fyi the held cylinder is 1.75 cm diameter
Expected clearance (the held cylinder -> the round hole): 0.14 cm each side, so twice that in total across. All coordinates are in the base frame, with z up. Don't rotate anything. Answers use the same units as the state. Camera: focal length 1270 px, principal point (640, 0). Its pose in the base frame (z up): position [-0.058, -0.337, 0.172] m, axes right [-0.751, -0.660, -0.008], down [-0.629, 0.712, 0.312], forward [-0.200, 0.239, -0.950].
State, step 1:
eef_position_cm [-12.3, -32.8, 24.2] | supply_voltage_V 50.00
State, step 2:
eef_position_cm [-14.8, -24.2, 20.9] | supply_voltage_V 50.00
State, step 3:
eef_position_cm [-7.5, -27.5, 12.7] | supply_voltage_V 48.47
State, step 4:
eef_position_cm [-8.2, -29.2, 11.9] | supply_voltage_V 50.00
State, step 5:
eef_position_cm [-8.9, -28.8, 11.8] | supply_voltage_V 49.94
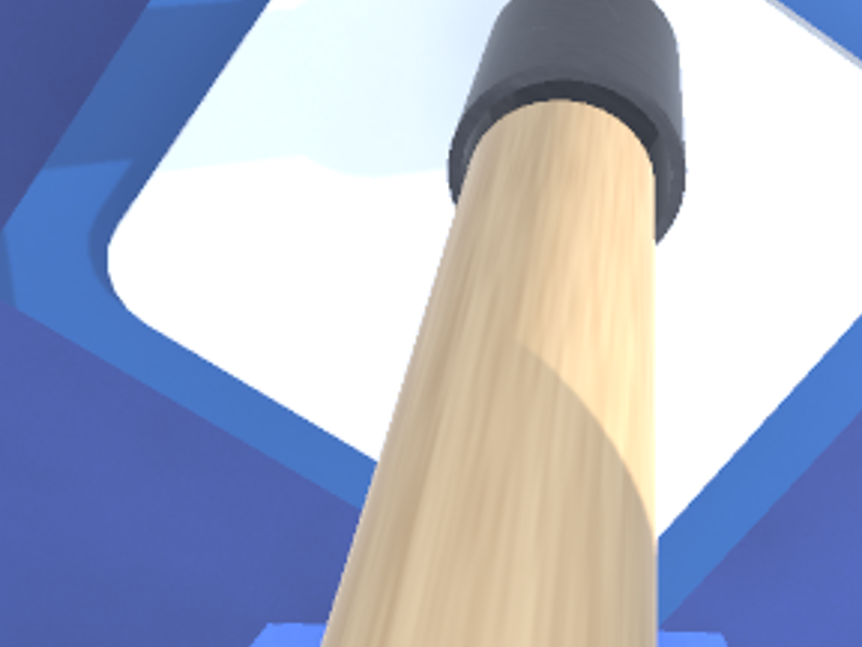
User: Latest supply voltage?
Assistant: 49.94 V
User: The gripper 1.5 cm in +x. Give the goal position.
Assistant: [-7.4, -28.8, 11.8]
